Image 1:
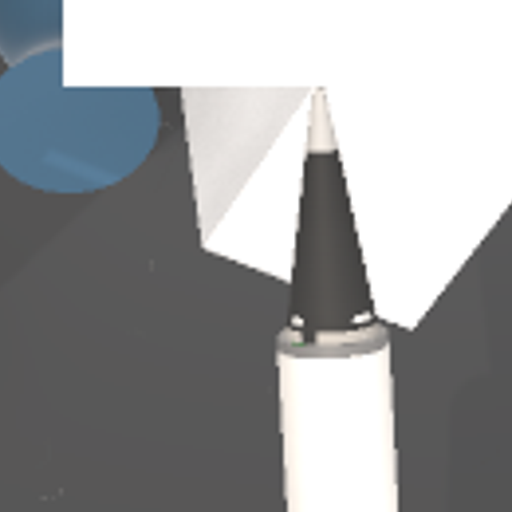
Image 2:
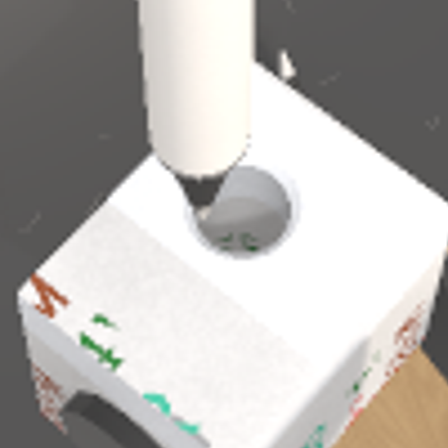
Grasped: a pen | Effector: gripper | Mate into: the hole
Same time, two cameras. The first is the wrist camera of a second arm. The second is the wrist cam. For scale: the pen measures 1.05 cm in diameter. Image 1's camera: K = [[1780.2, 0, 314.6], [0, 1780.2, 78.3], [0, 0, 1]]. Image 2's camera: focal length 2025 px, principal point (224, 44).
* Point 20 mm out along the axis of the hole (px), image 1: (264, 275)
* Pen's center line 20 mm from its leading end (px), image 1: (330, 299)
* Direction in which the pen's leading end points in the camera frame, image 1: [-0.06, -1.00, -0.07]
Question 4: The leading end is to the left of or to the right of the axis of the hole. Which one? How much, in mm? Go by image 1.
5.0 mm right
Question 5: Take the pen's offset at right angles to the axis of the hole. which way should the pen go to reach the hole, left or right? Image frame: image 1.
left
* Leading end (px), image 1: (318, 87)
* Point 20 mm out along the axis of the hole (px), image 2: (245, 124)
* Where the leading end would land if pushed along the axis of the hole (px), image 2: (202, 224)
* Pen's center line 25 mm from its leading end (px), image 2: (199, 126)
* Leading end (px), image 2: (202, 215)
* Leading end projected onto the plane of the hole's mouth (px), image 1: (318, 60)
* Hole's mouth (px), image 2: (242, 204)
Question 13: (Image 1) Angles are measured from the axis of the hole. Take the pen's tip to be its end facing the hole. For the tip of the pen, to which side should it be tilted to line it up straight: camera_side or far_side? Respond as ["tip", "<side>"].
["tip", "camera_side"]
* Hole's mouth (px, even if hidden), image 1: (264, 62)
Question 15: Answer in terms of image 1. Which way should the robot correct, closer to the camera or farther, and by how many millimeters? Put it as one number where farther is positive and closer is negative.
-1.8 mm
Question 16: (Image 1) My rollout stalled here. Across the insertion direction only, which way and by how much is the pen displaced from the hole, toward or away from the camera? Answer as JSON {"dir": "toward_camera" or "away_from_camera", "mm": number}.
{"dir": "away_from_camera", "mm": 1.8}
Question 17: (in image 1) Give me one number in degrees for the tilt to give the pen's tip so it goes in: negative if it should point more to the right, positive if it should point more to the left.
-3.2°
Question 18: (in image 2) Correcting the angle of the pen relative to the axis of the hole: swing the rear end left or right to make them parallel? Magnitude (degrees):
0.4° right
